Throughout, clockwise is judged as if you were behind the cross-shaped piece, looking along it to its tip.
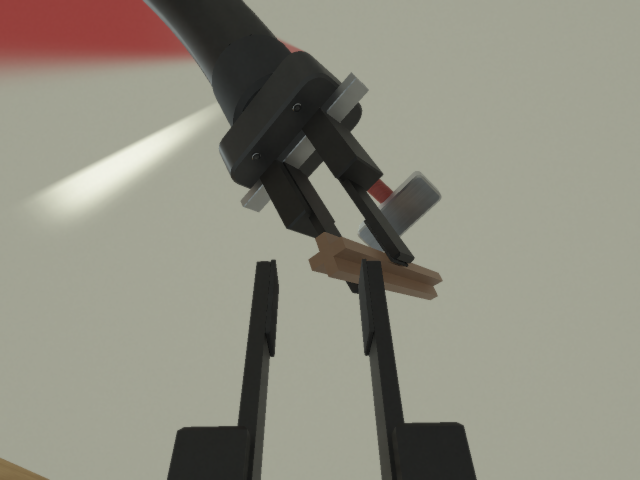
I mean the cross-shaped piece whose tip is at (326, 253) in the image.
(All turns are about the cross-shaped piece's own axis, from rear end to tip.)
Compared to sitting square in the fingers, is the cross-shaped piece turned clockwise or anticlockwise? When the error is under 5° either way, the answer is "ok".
Anticlockwise

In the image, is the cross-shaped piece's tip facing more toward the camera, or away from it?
Toward

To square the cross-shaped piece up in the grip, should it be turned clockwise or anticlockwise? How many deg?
Clockwise, 10°
